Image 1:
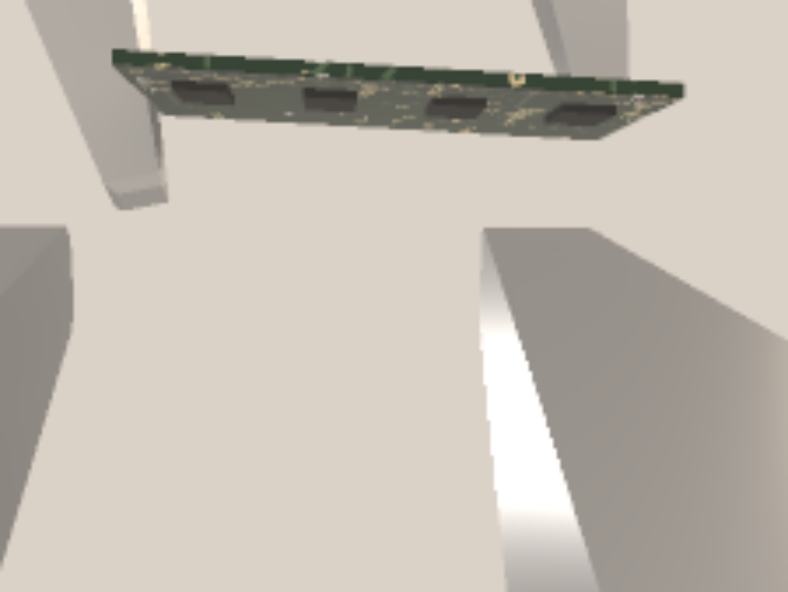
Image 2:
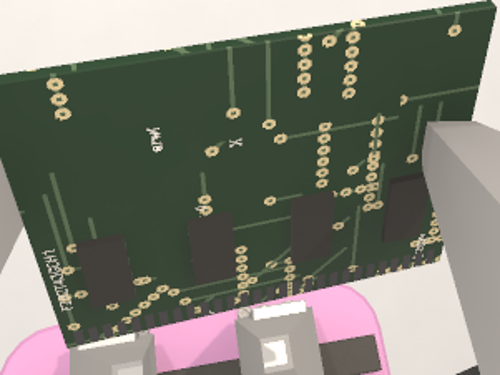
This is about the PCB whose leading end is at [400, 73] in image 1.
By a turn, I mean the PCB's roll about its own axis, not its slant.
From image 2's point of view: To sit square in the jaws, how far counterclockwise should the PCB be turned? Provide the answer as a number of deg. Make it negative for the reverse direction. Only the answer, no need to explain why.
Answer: -14
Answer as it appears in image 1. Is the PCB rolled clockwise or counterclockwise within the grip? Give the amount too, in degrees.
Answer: Clockwise, 14 degrees
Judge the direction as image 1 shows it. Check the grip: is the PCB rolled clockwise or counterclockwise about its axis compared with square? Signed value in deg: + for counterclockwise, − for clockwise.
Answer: -14
